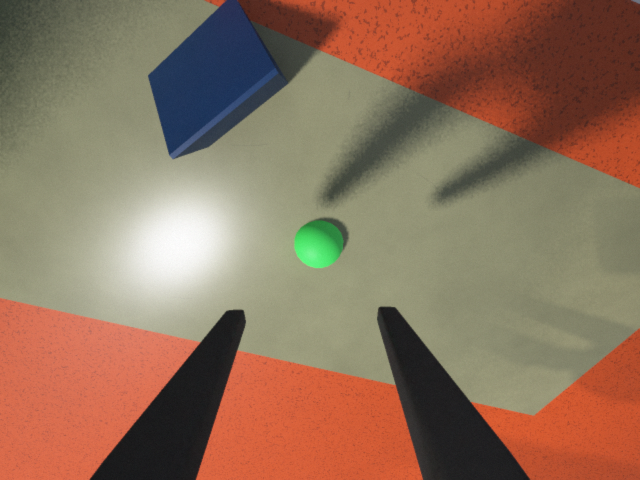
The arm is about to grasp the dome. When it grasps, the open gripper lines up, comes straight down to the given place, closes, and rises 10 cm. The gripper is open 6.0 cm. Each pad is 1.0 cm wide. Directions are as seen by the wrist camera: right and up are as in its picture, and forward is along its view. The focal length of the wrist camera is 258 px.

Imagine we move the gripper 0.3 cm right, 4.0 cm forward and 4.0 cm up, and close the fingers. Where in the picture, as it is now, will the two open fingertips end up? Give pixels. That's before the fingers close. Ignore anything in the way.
[268, 230] and [367, 228]

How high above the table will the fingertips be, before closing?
1.1 cm

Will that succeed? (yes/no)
no

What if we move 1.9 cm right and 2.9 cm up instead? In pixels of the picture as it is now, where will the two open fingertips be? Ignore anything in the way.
[287, 251] and [419, 249]

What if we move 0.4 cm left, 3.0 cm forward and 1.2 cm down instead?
[253, 321] and [358, 319]

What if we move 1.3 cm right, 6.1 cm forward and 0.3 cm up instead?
[289, 285] and [376, 283]

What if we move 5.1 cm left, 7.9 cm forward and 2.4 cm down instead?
[207, 317] and [286, 315]
